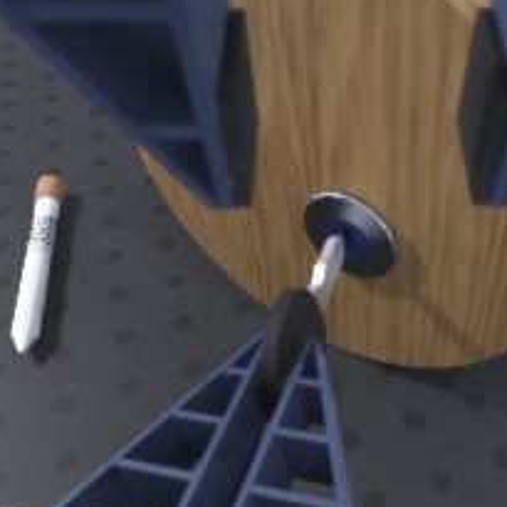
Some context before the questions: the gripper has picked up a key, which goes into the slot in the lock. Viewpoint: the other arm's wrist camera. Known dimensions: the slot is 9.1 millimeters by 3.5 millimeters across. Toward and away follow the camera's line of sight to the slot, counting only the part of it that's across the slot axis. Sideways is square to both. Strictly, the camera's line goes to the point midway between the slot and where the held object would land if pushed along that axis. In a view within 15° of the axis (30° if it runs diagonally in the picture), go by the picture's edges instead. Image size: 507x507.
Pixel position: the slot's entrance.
x=347, y=238
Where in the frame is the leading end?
x=338, y=239
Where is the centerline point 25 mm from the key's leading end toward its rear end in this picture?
x=312, y=306
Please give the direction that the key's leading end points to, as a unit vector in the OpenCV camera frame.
[0.26, -0.71, 0.65]
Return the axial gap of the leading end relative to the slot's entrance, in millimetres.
3.3
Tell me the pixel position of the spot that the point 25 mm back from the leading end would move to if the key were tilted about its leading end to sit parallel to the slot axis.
x=288, y=298
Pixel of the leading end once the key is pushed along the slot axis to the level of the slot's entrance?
x=344, y=232
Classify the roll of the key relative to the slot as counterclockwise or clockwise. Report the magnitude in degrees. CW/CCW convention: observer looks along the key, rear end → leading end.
Can't tell exactly from this view: somewhere between 6° clockwise and 27° counterclockwise. A closer look or another angle would help.
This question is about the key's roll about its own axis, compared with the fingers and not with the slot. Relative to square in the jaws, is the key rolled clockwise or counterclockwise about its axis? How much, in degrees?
Hard to tell from this view: somewhere between 8° clockwise and 25° counterclockwise. A closer look or another angle would help.
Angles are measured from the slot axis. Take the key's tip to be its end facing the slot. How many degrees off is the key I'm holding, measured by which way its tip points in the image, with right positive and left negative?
-14°
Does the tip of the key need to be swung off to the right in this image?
Yes.
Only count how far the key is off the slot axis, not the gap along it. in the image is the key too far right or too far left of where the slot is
too far left
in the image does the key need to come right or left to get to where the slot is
right
